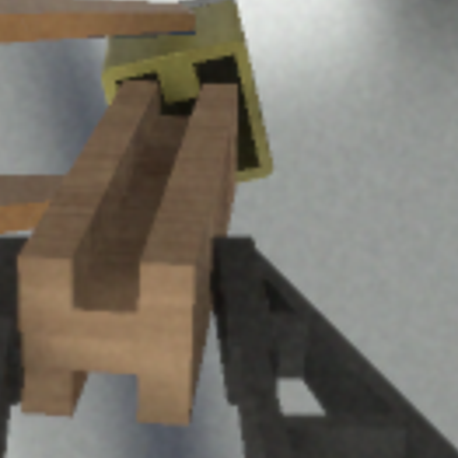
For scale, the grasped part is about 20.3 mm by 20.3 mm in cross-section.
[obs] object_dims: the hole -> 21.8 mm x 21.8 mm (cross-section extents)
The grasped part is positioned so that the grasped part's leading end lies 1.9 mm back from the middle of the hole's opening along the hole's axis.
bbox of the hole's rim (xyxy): [118, 58, 257, 187]
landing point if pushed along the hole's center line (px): (179, 134)
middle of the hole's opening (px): (188, 124)
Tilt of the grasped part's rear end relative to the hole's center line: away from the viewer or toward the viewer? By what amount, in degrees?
toward, 4°
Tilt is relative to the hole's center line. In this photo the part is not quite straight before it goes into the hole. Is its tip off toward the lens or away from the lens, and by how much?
Away from the lens, 4°
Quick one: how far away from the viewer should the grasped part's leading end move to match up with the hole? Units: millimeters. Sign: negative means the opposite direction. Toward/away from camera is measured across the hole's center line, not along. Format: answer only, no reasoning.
-2
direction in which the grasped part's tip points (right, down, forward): [0.22, -0.36, 0.91]
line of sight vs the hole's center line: 19°
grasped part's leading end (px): (180, 137)
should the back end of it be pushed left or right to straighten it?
right
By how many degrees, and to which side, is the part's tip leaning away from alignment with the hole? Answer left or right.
6 degrees, right
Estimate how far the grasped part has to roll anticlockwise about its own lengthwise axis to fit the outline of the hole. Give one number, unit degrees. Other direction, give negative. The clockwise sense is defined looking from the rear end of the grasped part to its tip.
+14
